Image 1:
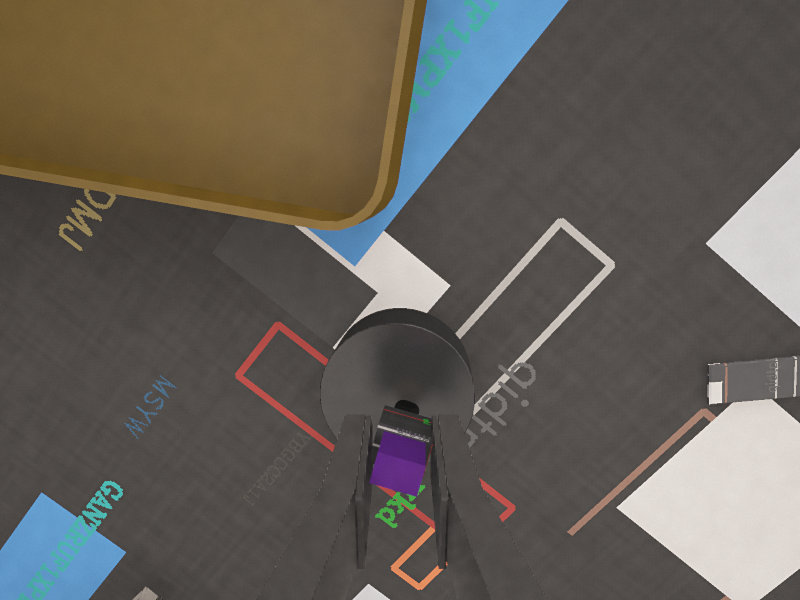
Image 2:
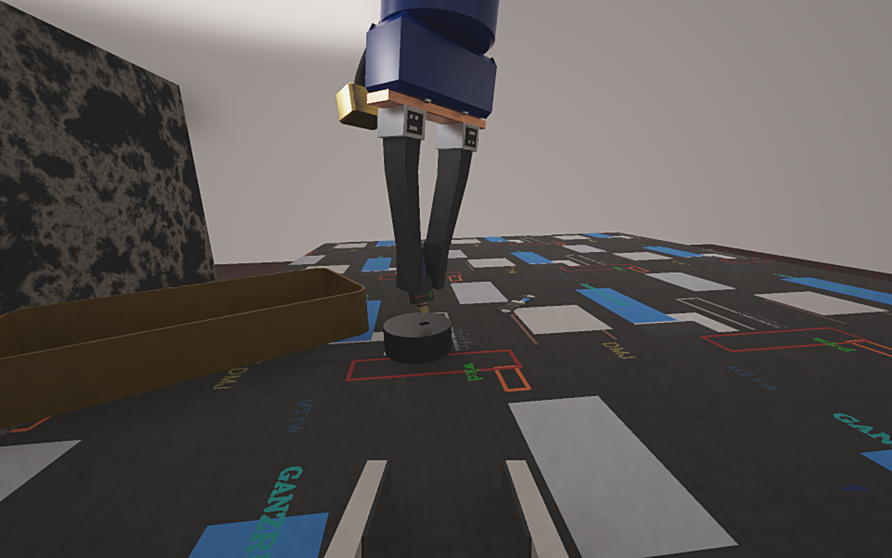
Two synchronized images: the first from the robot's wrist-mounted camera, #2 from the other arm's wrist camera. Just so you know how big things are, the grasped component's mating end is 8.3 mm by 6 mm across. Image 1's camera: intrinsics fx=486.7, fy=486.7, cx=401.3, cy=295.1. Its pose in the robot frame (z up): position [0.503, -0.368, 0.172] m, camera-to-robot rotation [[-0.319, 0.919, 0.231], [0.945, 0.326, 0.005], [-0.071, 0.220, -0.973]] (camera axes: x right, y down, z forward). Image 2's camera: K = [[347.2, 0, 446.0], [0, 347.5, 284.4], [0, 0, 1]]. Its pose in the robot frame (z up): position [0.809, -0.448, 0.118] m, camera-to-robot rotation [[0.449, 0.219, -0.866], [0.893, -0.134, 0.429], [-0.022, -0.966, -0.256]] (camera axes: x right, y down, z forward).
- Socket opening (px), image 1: (406, 409)
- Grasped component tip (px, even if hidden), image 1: (405, 421)
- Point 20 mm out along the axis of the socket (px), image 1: (402, 439)
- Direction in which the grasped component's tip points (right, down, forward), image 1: [0.05, -0.02, 1.00]
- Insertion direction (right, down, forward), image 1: [0.07, -0.22, 0.97]
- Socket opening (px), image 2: (424, 323)
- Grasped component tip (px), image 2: (423, 312)
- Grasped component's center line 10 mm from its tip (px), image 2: (421, 299)
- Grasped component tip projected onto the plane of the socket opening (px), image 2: (424, 323)
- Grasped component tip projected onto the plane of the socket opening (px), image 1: (406, 409)
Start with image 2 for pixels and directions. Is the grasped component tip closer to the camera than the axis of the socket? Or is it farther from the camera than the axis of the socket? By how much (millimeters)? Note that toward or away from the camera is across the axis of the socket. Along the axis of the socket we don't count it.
0.0 mm
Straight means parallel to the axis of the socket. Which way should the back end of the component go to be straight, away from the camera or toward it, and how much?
Toward the camera, 10 degrees.
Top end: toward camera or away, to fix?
toward
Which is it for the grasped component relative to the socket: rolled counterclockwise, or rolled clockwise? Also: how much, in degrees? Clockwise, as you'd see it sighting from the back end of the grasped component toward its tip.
Counterclockwise, 4 degrees
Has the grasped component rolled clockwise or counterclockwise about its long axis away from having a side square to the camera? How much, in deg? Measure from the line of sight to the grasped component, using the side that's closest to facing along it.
Can't tell exactly from this view: somewhere between 2 degrees clockwise and 41 degrees counterclockwise. A closer look or another angle would help.
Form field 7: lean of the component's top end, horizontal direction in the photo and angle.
Left, 7°
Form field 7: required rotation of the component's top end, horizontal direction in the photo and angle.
Right, 7°
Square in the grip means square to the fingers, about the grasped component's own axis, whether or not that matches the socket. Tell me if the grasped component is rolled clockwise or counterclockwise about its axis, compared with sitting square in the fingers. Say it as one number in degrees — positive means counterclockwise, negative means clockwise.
-15
